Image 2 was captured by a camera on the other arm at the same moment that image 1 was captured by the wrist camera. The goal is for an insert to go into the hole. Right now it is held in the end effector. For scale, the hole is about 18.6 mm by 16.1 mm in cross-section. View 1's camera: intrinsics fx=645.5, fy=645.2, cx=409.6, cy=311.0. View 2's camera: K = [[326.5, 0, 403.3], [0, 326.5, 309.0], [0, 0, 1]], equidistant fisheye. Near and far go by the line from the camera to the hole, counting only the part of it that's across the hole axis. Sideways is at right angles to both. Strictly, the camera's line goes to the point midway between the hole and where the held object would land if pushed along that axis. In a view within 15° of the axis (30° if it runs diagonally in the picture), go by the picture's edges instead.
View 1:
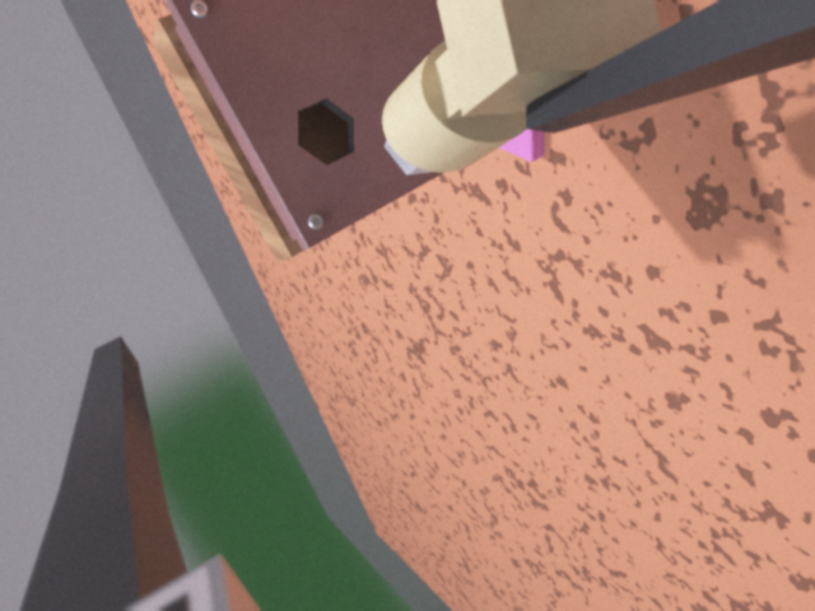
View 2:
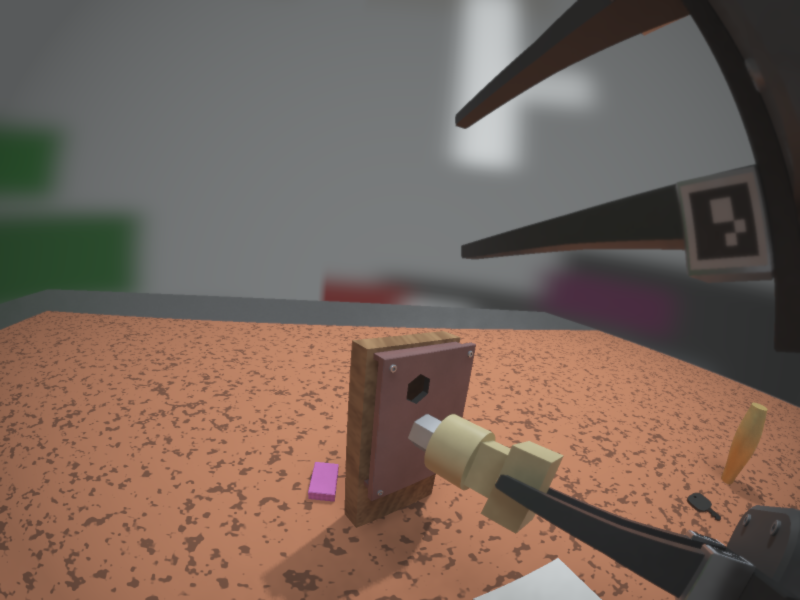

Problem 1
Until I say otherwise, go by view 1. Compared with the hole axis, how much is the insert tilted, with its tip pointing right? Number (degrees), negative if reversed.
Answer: 2.9

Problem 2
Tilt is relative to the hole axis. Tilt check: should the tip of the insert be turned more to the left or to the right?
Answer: left

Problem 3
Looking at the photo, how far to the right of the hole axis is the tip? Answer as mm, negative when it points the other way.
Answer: 16.8

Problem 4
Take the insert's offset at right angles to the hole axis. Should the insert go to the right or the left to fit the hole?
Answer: It should go to the left.

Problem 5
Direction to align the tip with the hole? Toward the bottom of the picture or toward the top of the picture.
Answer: Up

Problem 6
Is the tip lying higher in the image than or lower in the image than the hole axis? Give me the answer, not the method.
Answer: Lower

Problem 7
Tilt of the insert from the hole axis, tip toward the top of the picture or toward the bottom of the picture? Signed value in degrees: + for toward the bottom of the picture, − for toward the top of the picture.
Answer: 4.7

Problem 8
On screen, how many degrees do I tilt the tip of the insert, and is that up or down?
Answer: 4.7°, up

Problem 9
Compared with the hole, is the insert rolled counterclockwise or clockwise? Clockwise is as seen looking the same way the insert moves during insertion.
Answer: Clockwise

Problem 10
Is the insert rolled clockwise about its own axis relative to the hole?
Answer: Yes
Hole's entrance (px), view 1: (326, 131)
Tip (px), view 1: (414, 144)
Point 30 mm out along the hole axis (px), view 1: (369, 97)
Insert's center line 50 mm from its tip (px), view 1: (524, 55)
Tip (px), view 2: (420, 429)
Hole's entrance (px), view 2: (418, 389)
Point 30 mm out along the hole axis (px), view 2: (458, 411)
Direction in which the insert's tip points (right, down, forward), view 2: [-0.69, -0.20, 0.69]
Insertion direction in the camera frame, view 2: [-0.62, -0.21, 0.76]
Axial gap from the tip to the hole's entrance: 19.8 mm
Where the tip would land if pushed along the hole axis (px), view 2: (396, 412)
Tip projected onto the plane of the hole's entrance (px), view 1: (383, 162)
